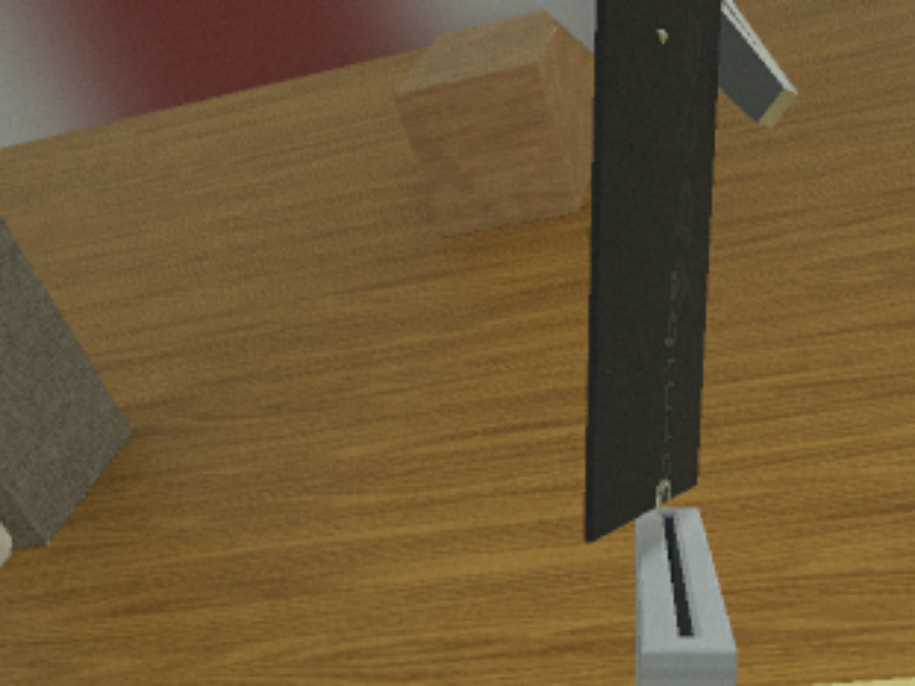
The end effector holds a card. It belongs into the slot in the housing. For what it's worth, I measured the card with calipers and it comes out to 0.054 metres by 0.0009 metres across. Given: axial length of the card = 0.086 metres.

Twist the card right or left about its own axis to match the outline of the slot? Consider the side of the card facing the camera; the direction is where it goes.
Right
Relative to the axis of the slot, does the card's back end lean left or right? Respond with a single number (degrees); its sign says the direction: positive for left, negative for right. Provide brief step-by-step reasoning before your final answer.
Tip at (650,509)
50 mm back along its center line: (669,35)
If it were straight, that would be at (655,26)
The difference has a component of 14.4 px right
At about 9.58 px/mm, that's 14.4 / 9.58 = 1.5 mm
Its back end leans asin(1.5 / 50) = 2° that way, so its tip points left
=> -2
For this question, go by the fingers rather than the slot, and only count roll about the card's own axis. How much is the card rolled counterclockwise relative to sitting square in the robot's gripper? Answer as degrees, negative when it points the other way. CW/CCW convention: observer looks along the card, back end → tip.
16
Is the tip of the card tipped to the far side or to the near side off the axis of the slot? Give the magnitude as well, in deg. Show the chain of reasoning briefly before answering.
If it were straight, the card would be seen about 78° from end-on
It's seen about 82° from end-on
Its back end leans 82 - 78 = 4° to the far side, so its tip points to the near side
=> Near side, 4°
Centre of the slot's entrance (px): (675,562)
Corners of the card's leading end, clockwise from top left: (587,540), (689,486), (695,486), (596,541)
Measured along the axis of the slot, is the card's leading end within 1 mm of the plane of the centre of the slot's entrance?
No
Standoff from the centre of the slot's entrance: 6.2 mm
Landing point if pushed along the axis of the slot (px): (650,559)
